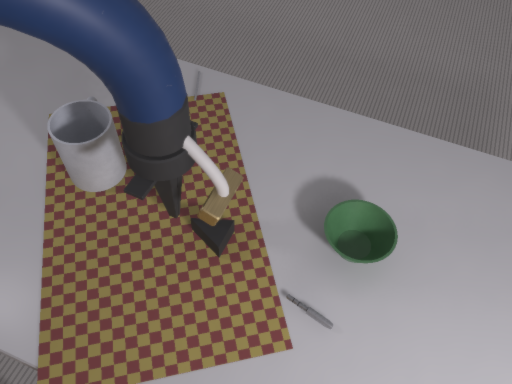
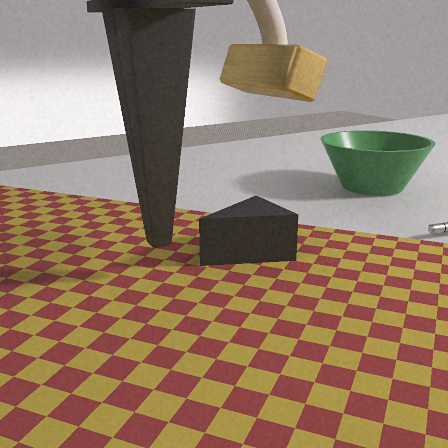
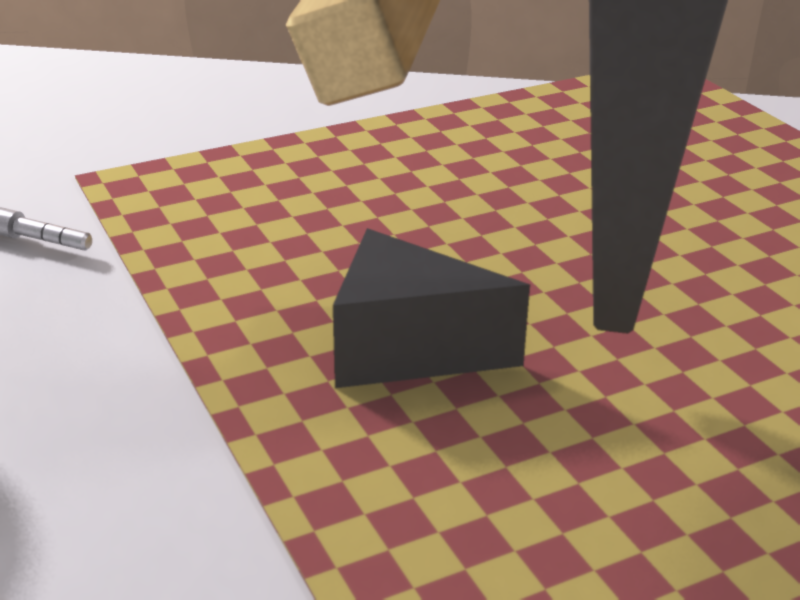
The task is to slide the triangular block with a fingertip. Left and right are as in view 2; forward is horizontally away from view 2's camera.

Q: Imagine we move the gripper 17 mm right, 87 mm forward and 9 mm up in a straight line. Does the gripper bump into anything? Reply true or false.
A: false
